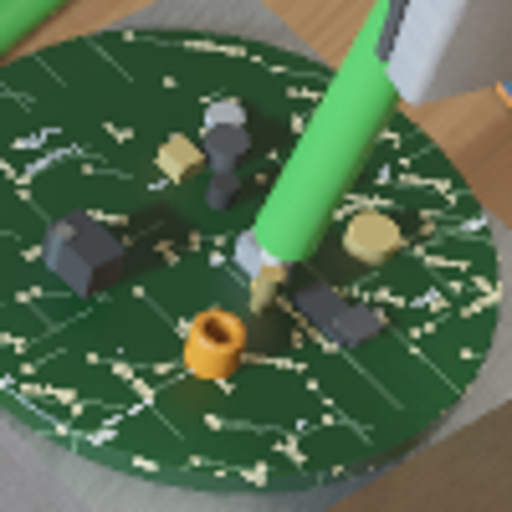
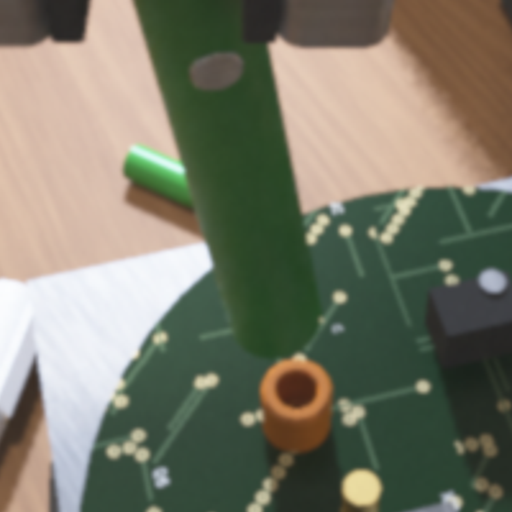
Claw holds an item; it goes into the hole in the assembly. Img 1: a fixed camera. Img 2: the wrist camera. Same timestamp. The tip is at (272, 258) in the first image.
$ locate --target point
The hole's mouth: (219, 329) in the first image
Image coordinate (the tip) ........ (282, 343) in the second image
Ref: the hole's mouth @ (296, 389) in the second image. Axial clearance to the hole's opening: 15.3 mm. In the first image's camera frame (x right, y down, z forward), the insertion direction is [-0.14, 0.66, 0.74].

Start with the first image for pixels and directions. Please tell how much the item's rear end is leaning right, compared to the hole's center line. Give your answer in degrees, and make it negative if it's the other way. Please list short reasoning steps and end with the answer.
Tip at (272, 258)
30 mm back along its center line: (347, 126)
If it were straight, that would be at (318, 108)
The difference has a component of 32.5 px right
At about 7.63 px/mm, that's 32.5 / 7.63 = 4.3 mm
Its rear end leans asin(4.3 / 30) = 8° that way, so its tip points left
Answer: 8
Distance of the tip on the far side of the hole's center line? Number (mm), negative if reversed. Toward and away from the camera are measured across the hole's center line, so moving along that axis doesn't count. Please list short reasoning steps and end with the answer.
The first image: tip at (272, 258), hole at (219, 329)
The second image: tip at (282, 343), hole at (296, 389)
Let g be the gap along the axis, d the offset away from the first image's camera, and s the offset to the right in the first image
s ≈ 4.2 mm
In the first image it looks 11.3 mm out along the axis: 0.67 g + 0.74 d = 11.3
In the second image it looks 4.3 mm out along the axis: 0.51 g - 0.54 d - 0.67 s = 4.3
Solving: g = 15.4 mm, d = 1.3 mm
Answer: 1.3
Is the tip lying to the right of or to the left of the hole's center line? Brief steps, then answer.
Tip at (272, 258), hole at (219, 329)
Gap along the axis ≈ 15.3 mm
Pushed straight in, it lands at (250, 330)
Its miss has a component of 29.8 px right
Scale that way ≈ 7.17 px/mm
Offset = 29.8 / 7.17 = 4.2 mm
Answer: Right
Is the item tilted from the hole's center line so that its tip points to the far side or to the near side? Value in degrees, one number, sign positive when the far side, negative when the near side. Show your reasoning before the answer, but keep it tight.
Tip at (272, 258)
30 mm back along its center line: (347, 126)
If it were straight, that would be at (318, 108)
The difference has a component of 6.7 px to the near side
At about 5.33 px/mm, that's 6.7 / 5.33 = 1.3 mm
Its rear end leans asin(1.3 / 30) = 2° that way, so its tip points to the far side
Answer: 2
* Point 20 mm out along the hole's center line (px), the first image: (247, 234)
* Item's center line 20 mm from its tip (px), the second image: (255, 234)
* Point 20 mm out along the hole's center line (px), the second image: (298, 280)
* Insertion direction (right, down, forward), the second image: [-0.02, 0.75, 0.66]
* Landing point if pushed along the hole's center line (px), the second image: (282, 423)
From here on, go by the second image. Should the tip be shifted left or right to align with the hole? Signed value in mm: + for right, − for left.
1.6
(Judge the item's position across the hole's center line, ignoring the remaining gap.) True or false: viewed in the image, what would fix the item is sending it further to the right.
True
